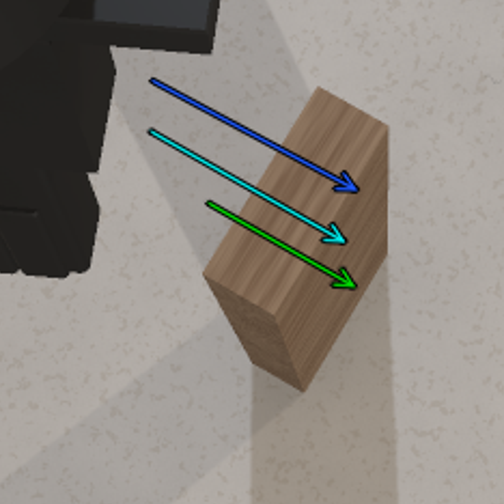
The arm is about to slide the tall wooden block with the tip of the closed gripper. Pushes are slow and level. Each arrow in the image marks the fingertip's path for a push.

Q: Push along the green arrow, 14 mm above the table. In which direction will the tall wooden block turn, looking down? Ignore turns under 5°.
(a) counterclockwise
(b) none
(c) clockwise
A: c
